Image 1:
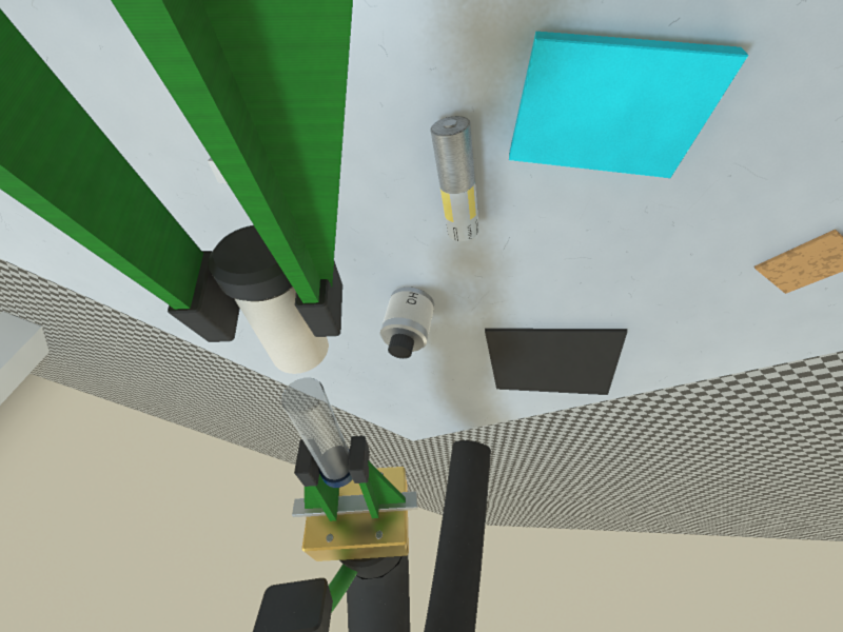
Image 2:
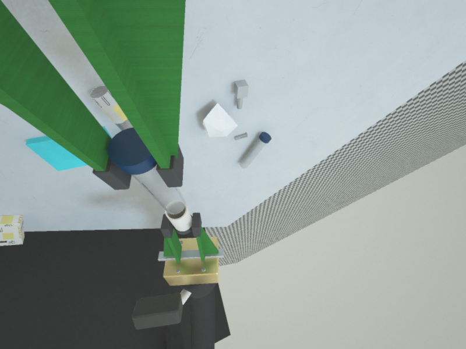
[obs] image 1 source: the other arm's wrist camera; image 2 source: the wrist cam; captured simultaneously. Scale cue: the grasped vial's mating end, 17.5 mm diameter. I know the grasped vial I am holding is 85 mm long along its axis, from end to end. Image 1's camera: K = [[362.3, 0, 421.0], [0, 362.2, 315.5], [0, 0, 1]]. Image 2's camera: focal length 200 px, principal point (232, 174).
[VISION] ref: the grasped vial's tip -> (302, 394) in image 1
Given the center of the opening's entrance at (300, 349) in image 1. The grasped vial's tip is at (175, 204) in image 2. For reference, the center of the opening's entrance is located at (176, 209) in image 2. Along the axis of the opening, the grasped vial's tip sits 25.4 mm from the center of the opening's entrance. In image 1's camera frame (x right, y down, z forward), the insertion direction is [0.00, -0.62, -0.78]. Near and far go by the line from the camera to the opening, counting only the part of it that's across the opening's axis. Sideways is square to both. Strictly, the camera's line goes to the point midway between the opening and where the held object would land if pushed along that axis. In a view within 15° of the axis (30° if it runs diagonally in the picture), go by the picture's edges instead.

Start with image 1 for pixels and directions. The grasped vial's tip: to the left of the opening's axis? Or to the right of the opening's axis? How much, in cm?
left, 0.69 cm

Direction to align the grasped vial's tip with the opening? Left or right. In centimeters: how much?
right, 0.69 cm

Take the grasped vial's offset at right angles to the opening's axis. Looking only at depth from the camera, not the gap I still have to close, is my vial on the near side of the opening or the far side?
It's on the near side.
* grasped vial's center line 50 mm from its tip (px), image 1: (327, 444)
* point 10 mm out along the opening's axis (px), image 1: (307, 363)
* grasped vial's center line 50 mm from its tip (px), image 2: (156, 178)
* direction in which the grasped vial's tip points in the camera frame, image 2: [-0.03, 0.44, 0.90]
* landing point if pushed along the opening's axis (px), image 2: (180, 214)
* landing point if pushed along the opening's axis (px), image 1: (284, 362)

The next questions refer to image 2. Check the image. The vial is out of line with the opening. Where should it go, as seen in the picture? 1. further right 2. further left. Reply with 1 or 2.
2

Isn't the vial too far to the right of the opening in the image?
Yes

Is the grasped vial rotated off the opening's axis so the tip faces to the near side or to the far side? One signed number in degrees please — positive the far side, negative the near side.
3

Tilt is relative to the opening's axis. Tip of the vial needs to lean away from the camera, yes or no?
No
